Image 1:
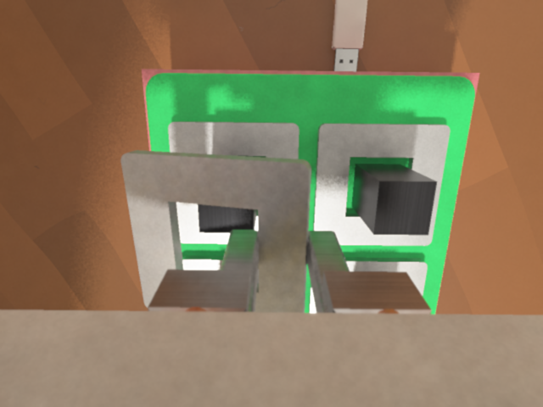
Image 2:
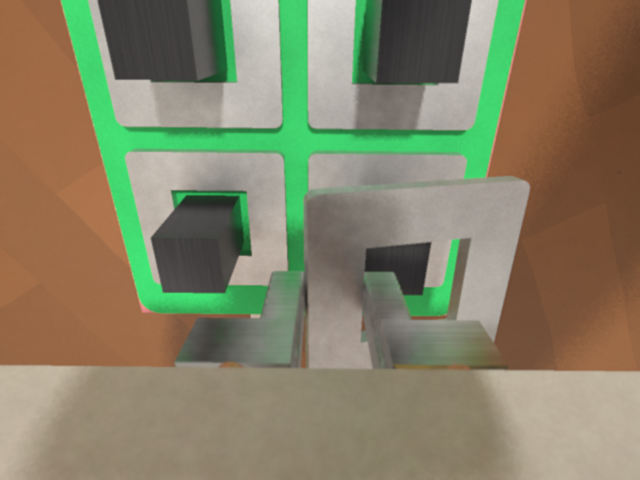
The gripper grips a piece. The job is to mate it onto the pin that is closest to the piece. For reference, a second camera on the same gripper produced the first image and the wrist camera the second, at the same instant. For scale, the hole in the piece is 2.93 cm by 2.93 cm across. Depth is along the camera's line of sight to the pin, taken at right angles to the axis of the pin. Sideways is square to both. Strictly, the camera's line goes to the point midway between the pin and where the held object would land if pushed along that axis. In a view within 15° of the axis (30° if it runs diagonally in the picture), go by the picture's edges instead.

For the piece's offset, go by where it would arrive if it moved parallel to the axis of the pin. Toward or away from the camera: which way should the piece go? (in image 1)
Toward the camera

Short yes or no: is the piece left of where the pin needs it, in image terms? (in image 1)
No

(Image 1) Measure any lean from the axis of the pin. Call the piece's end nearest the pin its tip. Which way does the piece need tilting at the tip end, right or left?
Left

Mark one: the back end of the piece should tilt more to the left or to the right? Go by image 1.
right

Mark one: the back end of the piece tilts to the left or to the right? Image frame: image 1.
left

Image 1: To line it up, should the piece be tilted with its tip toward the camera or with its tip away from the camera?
Tilt it 9° with its tip away from the camera.

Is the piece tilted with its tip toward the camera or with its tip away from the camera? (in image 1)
It's tilted 9° with its tip toward the camera.
